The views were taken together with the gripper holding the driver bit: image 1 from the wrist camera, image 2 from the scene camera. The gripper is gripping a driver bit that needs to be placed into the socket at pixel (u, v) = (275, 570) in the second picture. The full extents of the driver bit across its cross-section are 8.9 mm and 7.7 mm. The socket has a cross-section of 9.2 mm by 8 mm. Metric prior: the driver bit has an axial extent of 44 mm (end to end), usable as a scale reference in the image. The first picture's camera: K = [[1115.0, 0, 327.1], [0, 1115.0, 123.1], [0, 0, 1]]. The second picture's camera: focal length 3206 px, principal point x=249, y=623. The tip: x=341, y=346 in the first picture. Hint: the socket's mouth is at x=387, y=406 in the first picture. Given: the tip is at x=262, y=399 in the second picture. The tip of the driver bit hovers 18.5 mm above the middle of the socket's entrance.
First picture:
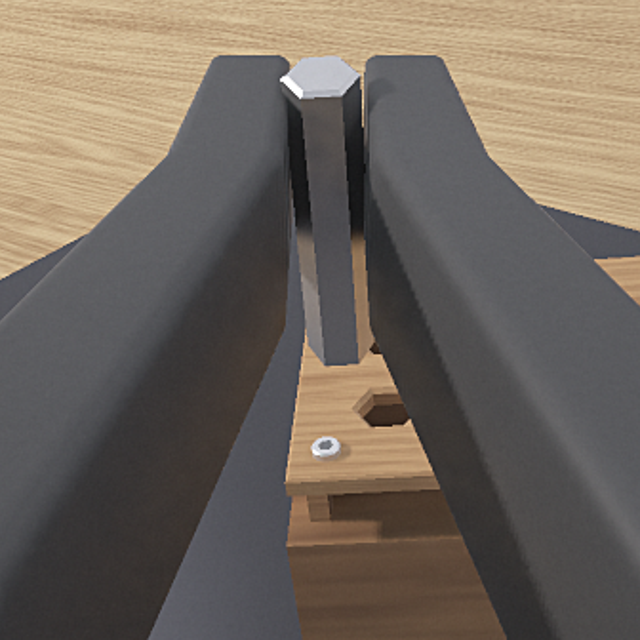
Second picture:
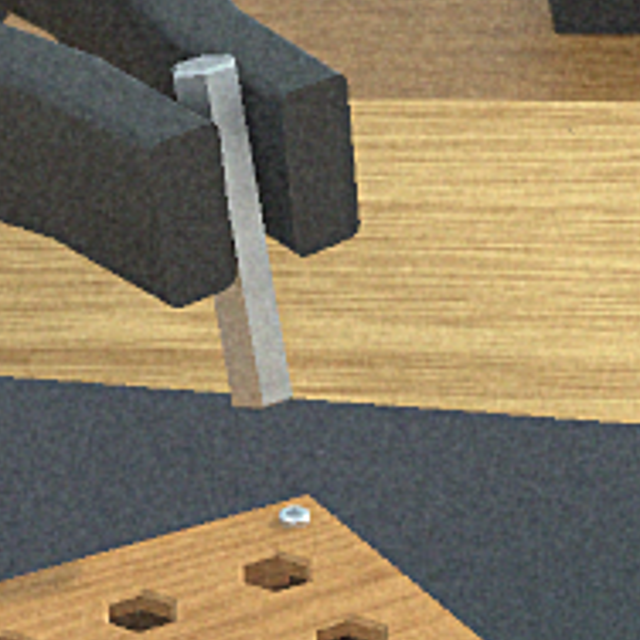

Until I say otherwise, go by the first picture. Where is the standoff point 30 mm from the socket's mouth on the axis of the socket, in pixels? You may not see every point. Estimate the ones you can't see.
x=366, y=229

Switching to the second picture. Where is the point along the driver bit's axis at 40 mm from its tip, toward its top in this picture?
x=208, y=94

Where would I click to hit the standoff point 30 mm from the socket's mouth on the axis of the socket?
x=277, y=360

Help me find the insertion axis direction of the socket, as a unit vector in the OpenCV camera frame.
[-0.01, 0.85, 0.53]

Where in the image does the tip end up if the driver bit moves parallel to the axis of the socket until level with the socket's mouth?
x=261, y=525

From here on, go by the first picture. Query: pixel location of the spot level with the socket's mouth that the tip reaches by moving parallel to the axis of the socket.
x=356, y=456

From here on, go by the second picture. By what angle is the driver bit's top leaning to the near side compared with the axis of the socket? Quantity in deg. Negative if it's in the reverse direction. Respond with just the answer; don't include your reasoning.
-9

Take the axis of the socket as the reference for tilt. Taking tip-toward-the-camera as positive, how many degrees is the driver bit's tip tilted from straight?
9 degrees

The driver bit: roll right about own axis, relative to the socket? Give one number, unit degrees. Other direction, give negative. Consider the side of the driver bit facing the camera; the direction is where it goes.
+3

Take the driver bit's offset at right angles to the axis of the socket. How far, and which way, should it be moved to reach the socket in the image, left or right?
1.8 mm right

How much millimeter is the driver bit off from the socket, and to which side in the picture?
1.8 mm to the left

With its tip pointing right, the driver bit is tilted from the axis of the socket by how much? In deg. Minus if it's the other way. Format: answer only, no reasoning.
+10

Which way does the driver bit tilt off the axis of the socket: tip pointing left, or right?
Right

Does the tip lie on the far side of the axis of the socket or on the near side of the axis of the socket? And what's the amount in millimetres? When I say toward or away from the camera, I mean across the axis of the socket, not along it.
Far side, 11.5 mm

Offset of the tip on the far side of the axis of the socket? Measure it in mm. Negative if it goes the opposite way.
+11.5

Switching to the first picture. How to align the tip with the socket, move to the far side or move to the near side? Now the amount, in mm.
Far side, 10.3 mm

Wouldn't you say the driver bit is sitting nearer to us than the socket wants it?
Yes
